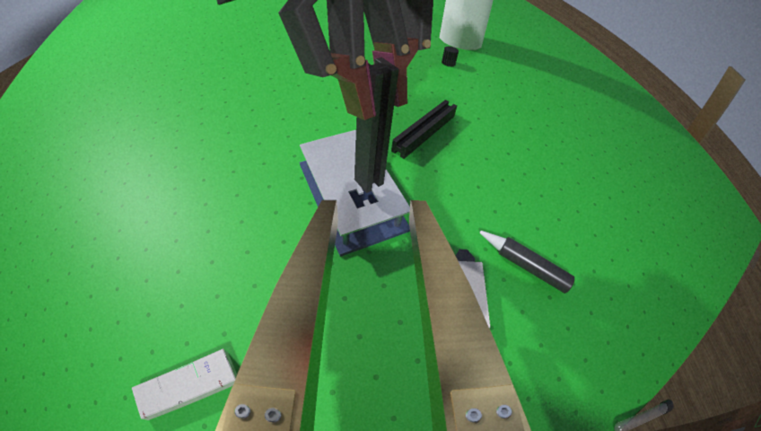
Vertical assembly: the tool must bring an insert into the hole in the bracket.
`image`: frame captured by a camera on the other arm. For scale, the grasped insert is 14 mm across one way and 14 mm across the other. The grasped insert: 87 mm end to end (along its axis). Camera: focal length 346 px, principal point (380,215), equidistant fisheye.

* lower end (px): (368,182)
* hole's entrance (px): (363,196)
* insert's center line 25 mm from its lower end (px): (371,155)
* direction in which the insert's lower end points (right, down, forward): [-0.08, 0.59, 0.81]
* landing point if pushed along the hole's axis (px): (368,191)
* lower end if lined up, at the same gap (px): (363,187)
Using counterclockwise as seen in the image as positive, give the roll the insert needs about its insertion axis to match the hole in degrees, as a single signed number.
-11
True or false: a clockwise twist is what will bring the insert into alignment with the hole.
True
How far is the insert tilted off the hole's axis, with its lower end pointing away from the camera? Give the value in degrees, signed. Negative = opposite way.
0
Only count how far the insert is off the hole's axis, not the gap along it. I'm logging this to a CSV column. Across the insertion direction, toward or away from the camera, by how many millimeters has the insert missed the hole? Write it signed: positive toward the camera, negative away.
-5
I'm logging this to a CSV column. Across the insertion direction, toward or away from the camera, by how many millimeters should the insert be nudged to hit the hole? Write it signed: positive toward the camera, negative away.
5
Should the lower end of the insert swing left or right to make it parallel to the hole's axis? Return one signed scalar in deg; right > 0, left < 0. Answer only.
0
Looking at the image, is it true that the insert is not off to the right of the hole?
No
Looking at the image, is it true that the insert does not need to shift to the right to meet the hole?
Yes
